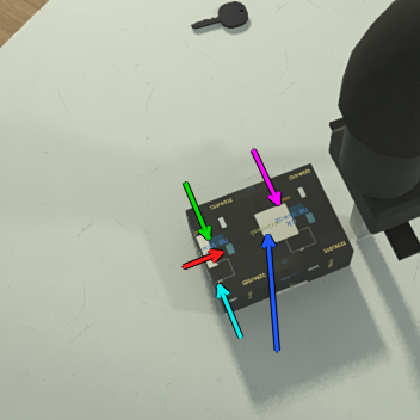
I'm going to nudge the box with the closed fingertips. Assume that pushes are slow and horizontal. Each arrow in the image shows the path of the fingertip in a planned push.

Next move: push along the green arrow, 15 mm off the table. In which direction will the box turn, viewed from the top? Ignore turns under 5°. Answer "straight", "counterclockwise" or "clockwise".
counterclockwise
